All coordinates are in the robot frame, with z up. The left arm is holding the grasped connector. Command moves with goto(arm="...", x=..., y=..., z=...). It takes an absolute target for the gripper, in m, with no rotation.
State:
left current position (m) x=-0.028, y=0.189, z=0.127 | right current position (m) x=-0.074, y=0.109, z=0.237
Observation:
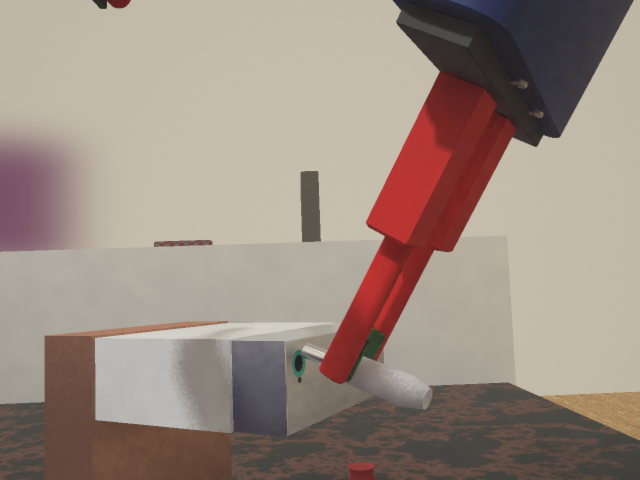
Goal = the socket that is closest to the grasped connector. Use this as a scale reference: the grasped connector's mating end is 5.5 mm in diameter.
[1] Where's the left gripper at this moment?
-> x=-0.028, y=0.189, z=0.127
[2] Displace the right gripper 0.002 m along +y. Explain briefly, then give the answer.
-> Now at x=-0.074, y=0.109, z=0.237
Move by x=0.000, y=0.002, z=0.000
x: -0.074 + 0.000 = -0.074
y: 0.109 + 0.002 = 0.111
z: 0.237 + 0.000 = 0.237
Answer: goto(arm="right", x=-0.074, y=0.111, z=0.237)
